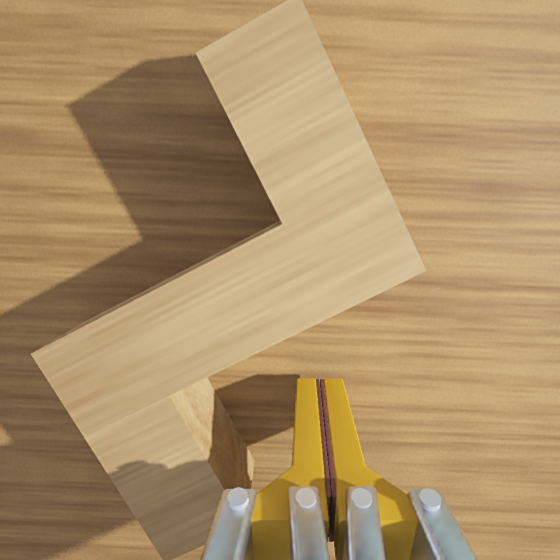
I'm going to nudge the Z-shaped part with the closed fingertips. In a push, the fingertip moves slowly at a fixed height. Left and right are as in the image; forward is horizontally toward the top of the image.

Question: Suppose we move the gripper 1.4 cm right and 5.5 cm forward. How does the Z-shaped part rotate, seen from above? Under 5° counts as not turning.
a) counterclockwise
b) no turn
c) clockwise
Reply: a

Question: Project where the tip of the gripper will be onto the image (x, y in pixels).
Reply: [370, 227]

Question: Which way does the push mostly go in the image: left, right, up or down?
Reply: up

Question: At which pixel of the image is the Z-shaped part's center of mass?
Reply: [231, 299]

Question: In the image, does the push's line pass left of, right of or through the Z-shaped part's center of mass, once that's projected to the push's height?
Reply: Right of it
